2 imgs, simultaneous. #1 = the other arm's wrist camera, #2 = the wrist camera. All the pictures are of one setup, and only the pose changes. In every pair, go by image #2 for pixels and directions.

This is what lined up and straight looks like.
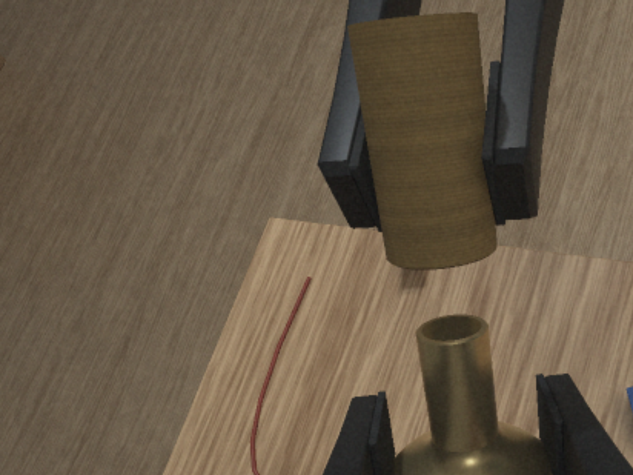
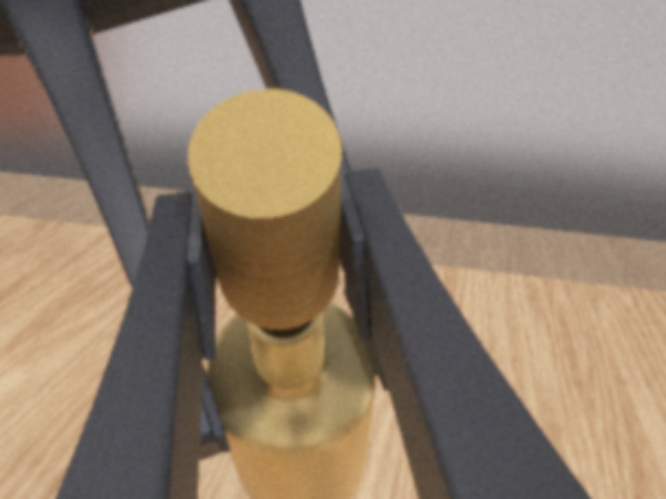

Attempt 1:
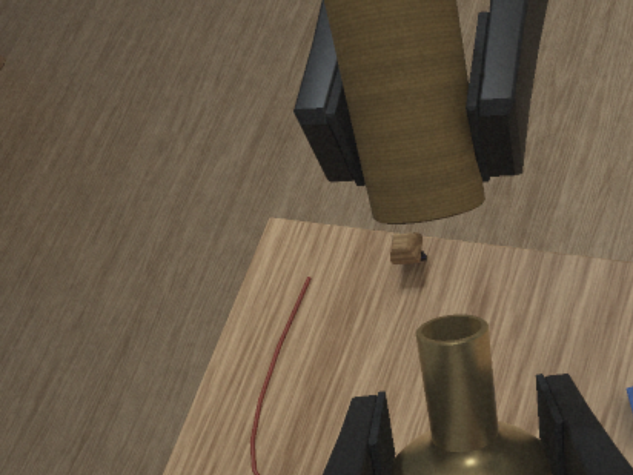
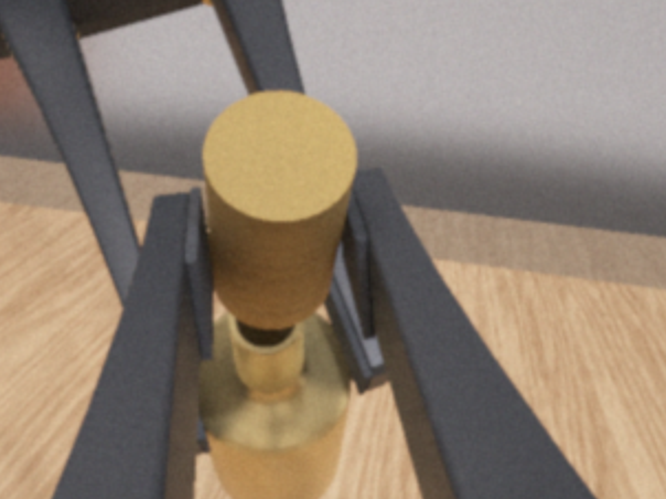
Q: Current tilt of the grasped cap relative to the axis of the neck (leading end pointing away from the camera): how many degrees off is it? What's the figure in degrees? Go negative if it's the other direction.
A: 0
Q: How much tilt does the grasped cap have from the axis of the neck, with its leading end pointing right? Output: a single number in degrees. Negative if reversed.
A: -3
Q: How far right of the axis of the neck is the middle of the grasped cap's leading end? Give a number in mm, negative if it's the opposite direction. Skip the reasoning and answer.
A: +1
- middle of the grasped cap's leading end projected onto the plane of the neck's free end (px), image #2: (274, 322)
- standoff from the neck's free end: 18 mm

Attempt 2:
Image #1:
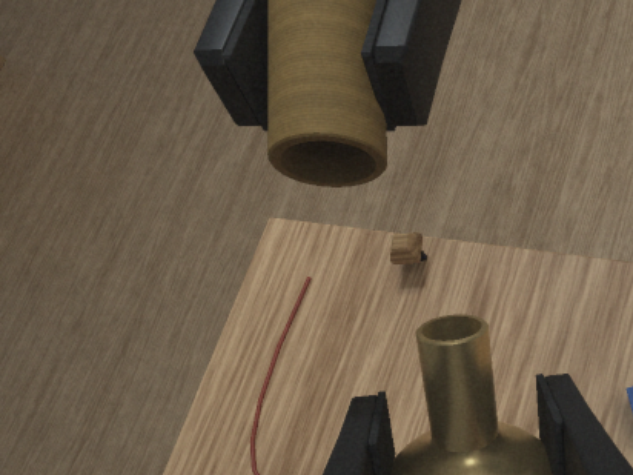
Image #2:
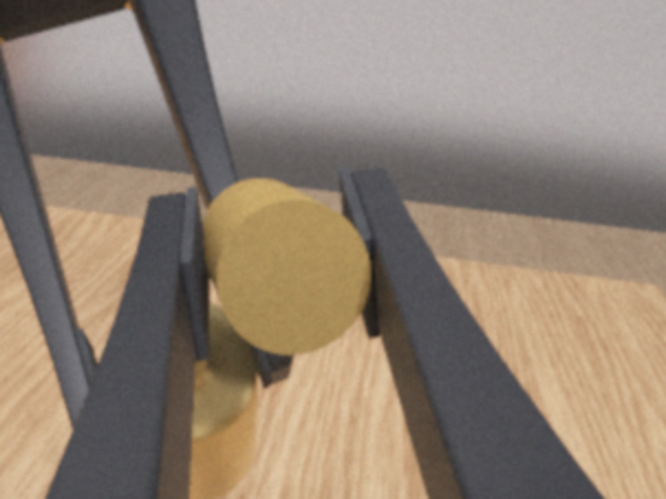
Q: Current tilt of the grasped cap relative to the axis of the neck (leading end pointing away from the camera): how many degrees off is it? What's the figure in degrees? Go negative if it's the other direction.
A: +34
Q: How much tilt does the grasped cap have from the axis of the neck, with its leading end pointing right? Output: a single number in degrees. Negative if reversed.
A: -3
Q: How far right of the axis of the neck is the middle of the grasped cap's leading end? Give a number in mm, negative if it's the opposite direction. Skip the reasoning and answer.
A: +14
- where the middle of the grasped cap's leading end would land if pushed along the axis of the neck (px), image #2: (258, 307)
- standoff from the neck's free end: 25 mm
